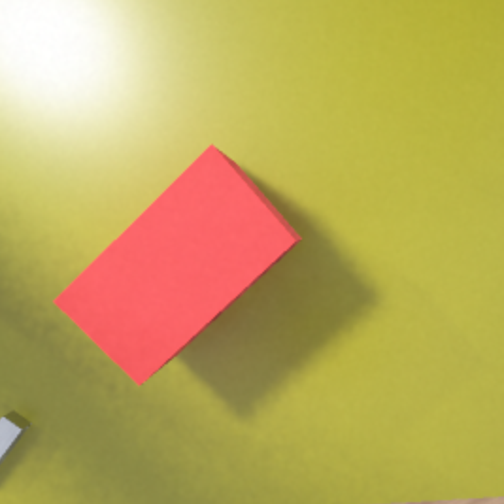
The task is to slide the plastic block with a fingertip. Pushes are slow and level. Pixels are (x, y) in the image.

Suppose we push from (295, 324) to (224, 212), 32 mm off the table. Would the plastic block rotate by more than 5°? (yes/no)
yes

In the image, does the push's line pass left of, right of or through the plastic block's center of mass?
Right of it

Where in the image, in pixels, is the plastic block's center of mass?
(190, 267)

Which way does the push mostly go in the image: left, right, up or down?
up
